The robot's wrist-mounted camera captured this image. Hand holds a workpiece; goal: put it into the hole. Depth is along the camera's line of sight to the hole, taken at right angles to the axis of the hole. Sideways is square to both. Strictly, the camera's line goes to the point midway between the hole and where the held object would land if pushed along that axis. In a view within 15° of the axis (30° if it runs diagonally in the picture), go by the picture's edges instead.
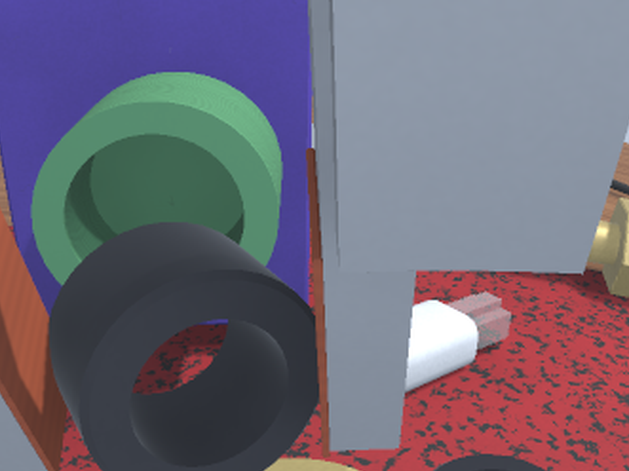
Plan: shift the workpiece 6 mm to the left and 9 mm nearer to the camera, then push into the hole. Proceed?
No. That move goes the wrong way. Swing the workpiece's rear end 23.2° to the left and 11.8° further from the camera, pivoting on its leading end. Shift the workpiece 6 mm to the left and 9 mm further from the camera. Then guide it straight in.
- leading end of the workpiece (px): x=160, y=330
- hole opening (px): x=152, y=219
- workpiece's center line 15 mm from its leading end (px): x=207, y=390
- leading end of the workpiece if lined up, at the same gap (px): x=86, y=376
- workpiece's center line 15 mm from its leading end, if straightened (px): x=139, y=402
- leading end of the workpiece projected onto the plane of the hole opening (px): x=205, y=186
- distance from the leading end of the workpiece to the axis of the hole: 11 mm
